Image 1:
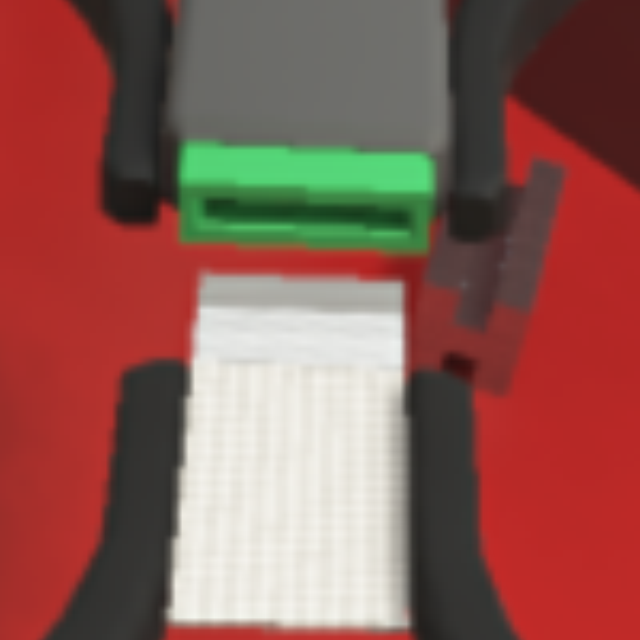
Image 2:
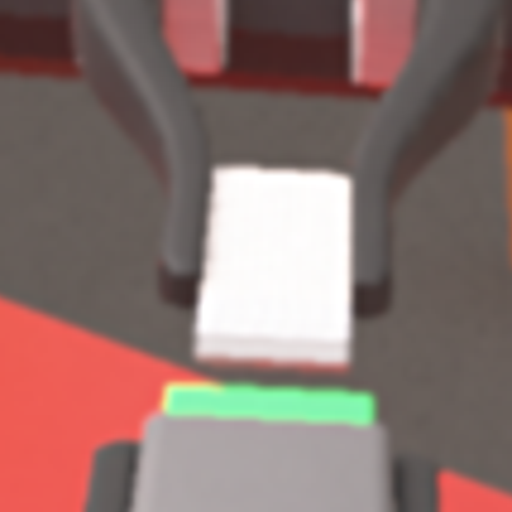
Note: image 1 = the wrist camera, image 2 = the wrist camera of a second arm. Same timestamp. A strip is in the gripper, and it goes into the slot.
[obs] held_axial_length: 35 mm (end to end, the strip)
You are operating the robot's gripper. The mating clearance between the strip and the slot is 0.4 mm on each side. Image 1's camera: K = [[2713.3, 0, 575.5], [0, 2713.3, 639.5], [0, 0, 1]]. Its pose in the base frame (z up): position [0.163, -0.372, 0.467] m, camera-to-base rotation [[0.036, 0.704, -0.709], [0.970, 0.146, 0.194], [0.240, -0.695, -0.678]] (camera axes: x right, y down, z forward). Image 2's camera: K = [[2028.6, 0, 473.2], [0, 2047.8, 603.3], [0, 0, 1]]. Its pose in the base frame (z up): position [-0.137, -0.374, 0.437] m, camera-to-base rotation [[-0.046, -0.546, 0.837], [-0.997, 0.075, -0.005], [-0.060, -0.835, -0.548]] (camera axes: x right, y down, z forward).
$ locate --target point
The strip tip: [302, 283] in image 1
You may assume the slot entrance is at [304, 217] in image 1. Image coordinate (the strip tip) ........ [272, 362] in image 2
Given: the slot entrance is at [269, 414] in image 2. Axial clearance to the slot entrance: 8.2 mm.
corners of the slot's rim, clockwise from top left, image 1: [200, 202], [408, 211], [407, 233], [200, 223]
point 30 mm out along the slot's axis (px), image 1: [294, 483]
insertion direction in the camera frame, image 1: [-0.06, -0.64, 0.77]
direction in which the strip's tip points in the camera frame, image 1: [-0.06, -0.64, 0.77]
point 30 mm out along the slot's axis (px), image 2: [278, 240]
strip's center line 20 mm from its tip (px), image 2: [277, 249]
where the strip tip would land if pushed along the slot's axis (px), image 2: [269, 414]
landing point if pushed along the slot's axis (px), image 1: [304, 217]
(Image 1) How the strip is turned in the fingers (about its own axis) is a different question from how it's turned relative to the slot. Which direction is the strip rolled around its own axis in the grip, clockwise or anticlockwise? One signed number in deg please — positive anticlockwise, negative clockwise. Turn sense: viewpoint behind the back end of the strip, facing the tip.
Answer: 0
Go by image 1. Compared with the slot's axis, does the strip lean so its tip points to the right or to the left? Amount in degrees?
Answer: 0°
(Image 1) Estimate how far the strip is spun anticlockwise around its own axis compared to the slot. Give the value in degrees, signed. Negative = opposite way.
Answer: 0
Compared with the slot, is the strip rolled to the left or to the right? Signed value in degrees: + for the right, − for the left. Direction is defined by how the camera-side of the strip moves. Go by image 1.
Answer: 0
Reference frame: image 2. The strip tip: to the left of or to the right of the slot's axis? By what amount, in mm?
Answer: 0 mm
